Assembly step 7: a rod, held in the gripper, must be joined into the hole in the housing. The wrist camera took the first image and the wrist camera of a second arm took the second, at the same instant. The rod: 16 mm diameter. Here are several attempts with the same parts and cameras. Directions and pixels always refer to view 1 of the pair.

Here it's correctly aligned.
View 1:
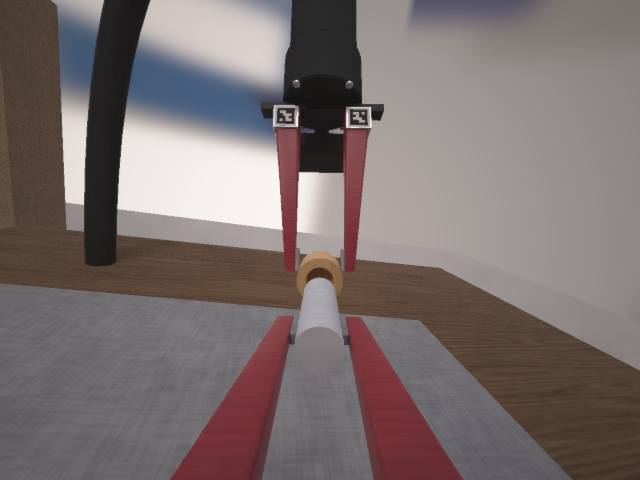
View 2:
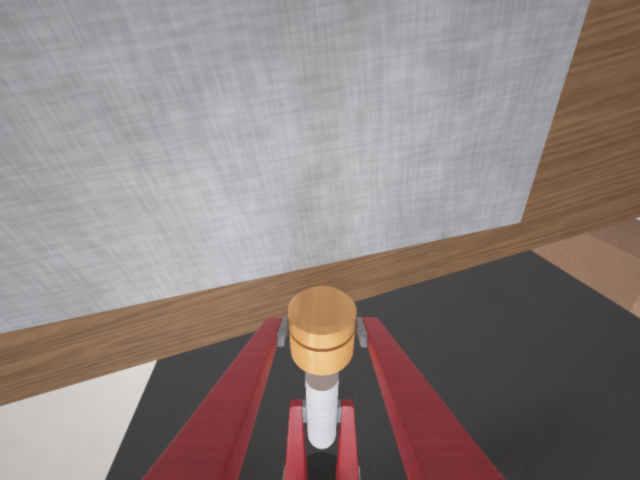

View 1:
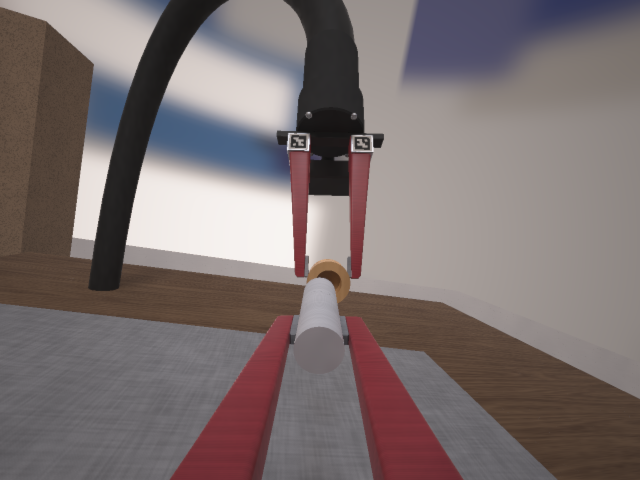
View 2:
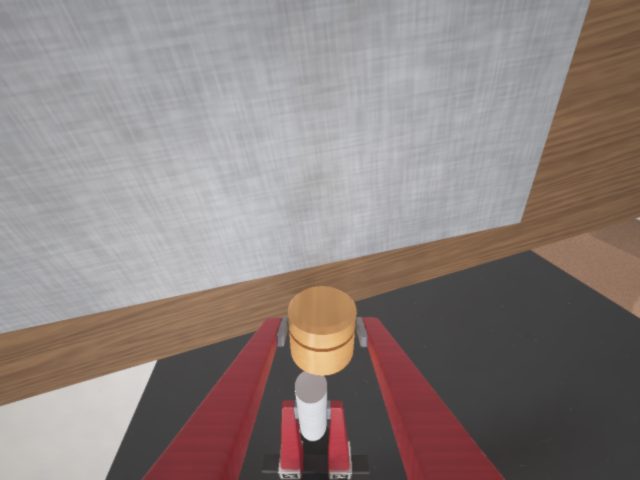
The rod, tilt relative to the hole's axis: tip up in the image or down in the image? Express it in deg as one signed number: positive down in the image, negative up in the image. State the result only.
-9
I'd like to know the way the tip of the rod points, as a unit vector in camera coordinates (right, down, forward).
[0.00, -0.15, 0.99]

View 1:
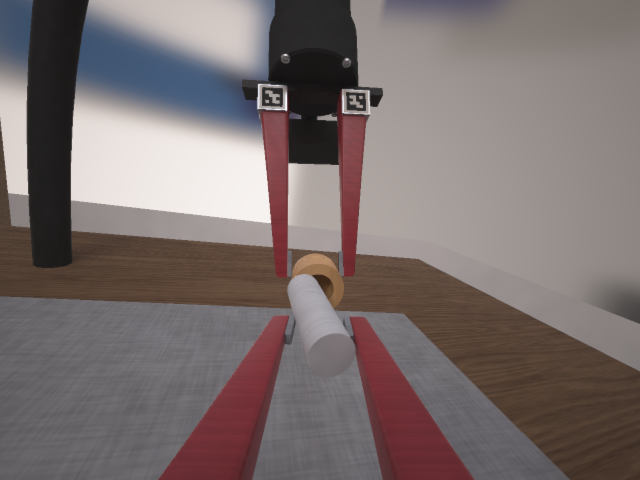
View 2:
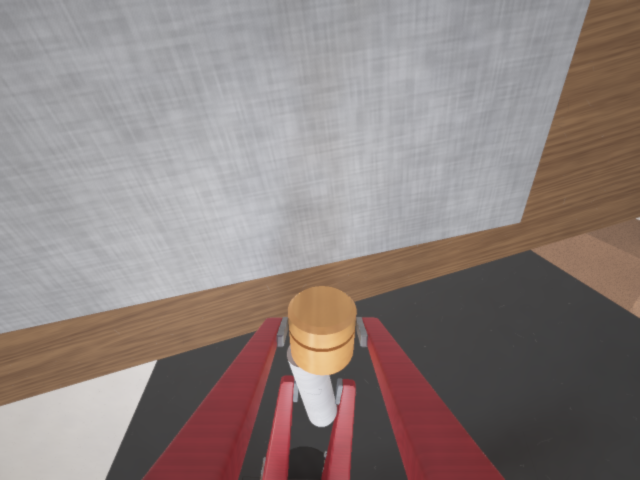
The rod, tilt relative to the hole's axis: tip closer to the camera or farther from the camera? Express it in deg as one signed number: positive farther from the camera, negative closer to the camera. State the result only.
-4
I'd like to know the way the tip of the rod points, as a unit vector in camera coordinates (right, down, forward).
[-0.25, -0.24, 0.94]

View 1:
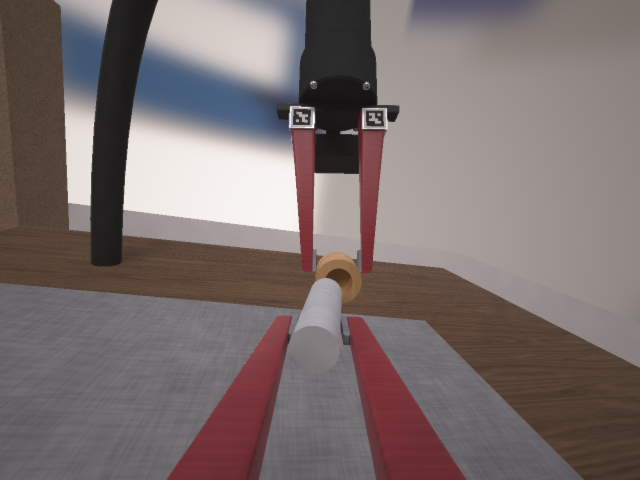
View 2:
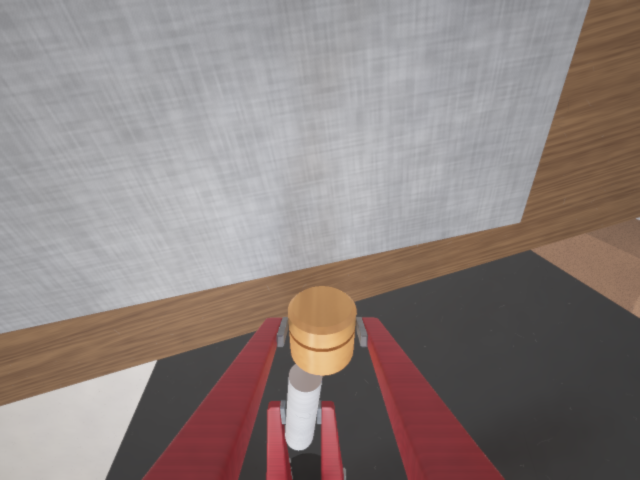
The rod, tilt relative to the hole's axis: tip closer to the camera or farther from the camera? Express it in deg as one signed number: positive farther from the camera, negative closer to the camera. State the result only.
+1
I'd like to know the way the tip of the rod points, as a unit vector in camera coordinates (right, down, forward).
[0.10, -0.14, 0.99]

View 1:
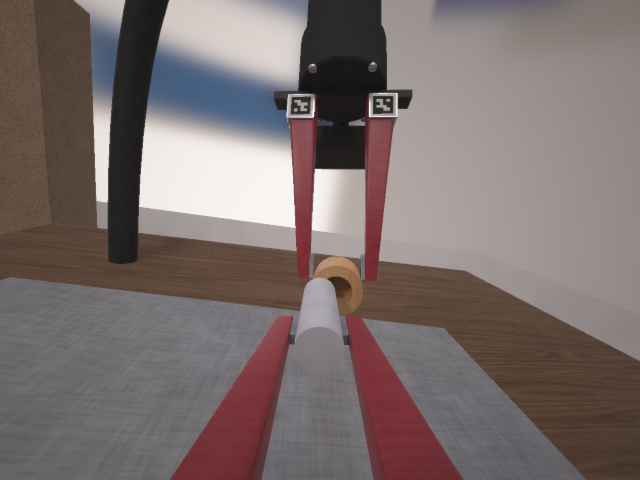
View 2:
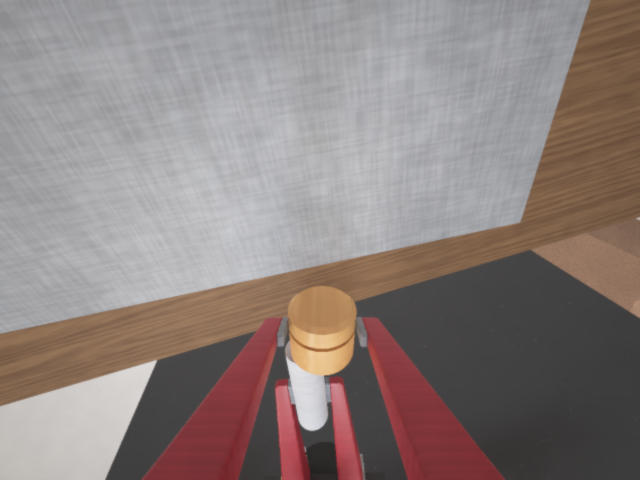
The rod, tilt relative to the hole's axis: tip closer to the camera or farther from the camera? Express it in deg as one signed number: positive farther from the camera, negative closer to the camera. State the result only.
+1
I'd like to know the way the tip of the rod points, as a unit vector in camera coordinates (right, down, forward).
[0.00, -0.15, 0.99]

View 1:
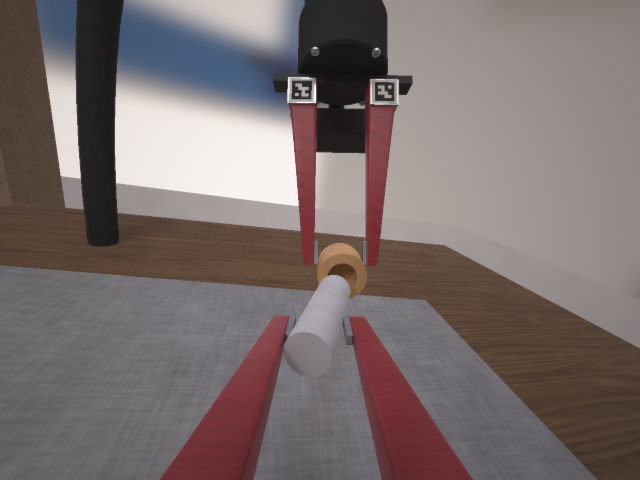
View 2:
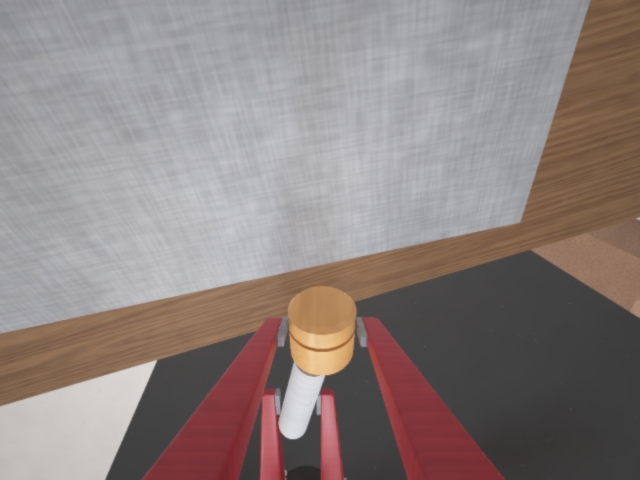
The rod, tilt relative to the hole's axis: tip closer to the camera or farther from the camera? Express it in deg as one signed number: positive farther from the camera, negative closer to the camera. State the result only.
+4
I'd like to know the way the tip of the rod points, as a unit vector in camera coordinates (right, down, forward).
[0.22, -0.22, 0.95]
